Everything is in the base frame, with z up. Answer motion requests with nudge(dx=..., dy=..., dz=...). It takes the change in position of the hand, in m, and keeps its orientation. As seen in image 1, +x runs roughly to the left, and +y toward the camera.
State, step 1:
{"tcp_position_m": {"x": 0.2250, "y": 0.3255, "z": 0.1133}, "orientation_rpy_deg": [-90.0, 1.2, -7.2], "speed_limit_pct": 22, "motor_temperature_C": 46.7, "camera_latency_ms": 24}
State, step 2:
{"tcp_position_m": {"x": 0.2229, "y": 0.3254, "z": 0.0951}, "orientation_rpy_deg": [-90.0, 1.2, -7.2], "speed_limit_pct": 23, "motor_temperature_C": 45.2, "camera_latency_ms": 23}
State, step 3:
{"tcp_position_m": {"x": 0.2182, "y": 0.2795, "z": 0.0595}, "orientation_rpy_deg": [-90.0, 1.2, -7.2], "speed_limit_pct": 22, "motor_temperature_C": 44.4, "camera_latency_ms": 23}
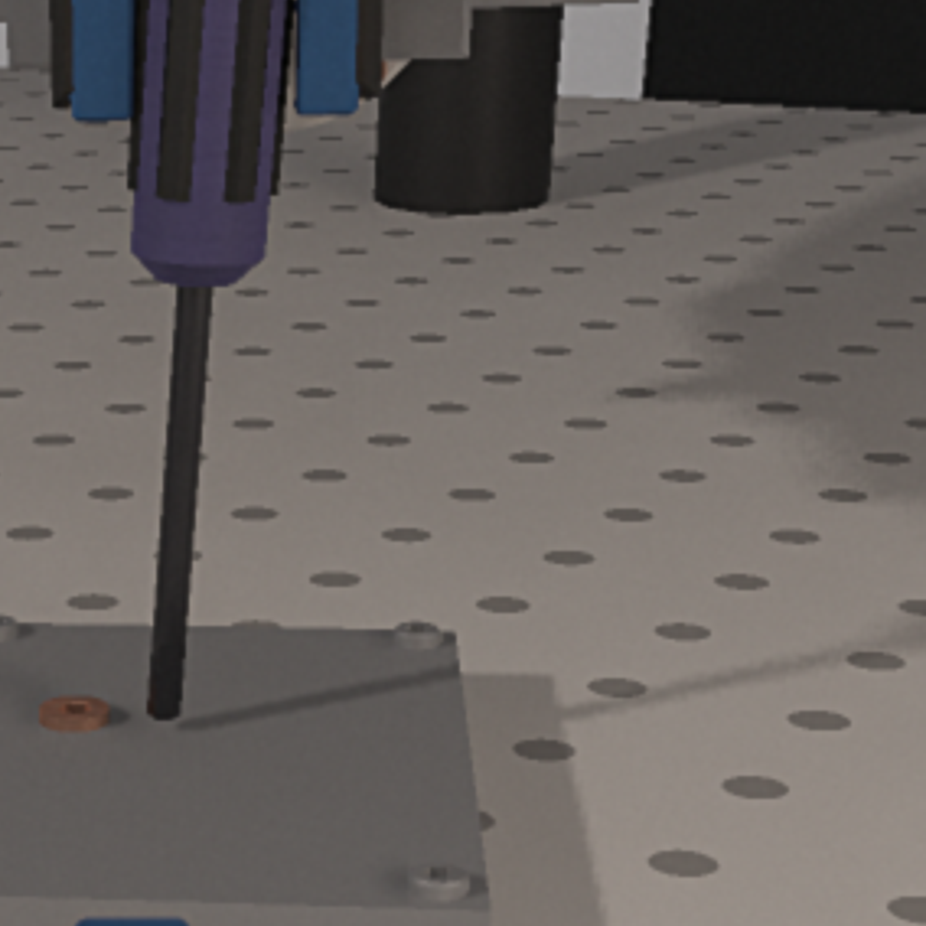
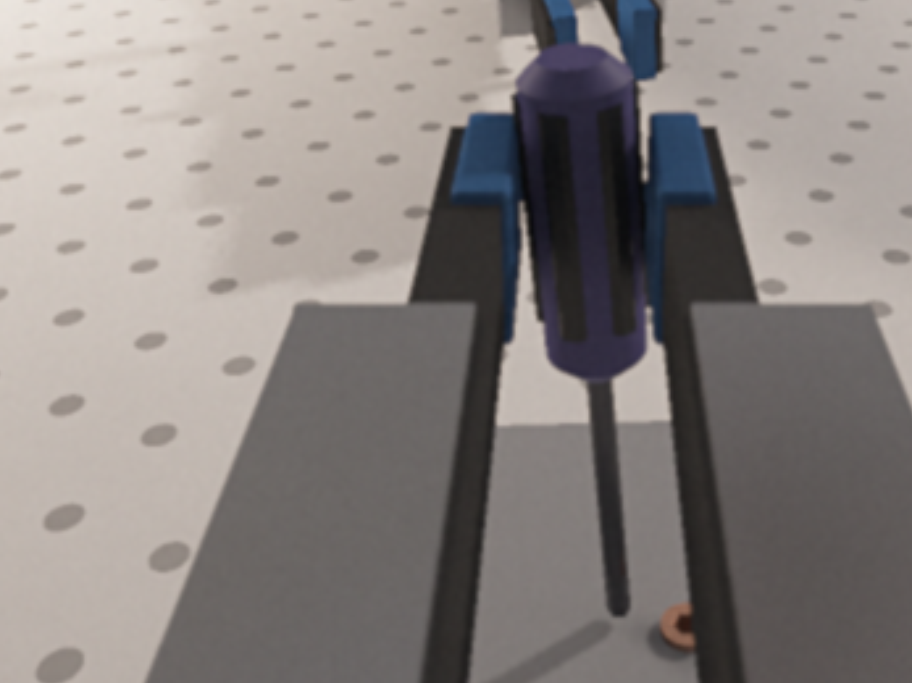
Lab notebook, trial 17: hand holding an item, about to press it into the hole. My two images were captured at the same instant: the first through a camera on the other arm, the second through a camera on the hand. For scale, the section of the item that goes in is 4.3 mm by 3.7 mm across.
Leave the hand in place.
nudge(dx=0.0000, dy=0.0000, dz=0.0000)

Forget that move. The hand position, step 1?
{"x": 0.2250, "y": 0.3255, "z": 0.1133}

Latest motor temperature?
44.4 C

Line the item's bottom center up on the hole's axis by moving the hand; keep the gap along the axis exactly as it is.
nudge(dx=0.0112, dy=-0.0045, dz=0.0000)
